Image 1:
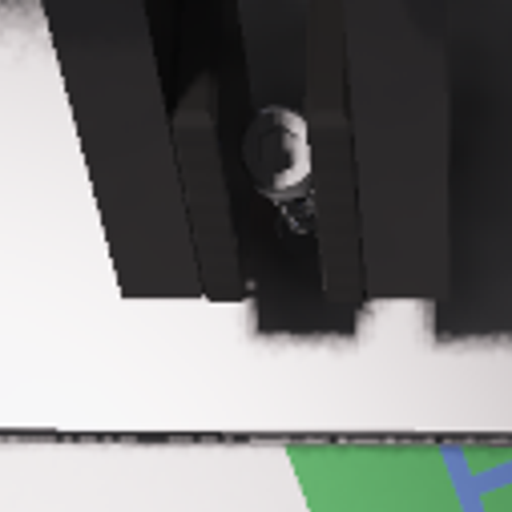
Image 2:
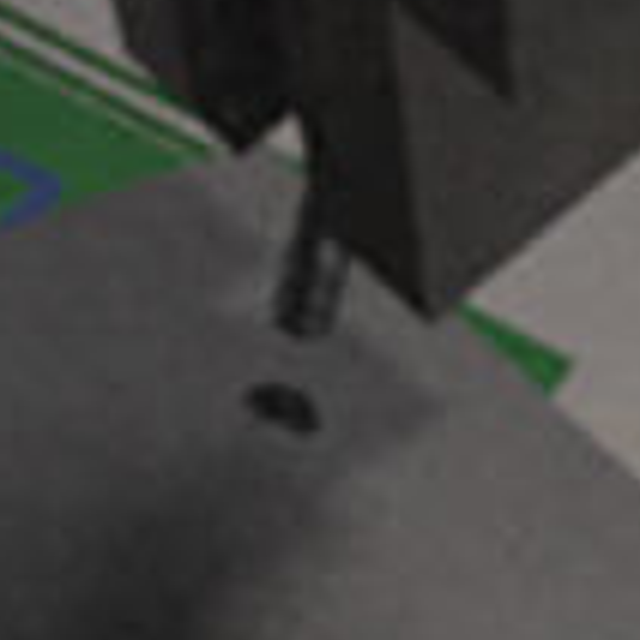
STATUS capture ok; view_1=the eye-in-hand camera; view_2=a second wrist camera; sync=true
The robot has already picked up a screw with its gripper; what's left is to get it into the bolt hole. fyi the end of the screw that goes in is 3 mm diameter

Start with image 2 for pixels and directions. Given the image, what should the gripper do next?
It's lined up and straight, so push it straight in.
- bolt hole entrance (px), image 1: (304, 227)
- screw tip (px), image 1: (303, 210)
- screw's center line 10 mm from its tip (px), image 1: (290, 176)
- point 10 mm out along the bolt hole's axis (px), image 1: (292, 196)
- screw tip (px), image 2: (300, 321)
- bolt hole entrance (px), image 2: (281, 410)
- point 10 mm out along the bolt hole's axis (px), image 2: (332, 237)
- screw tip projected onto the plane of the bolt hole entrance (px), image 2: (275, 407)
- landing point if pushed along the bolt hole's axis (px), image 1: (309, 224)
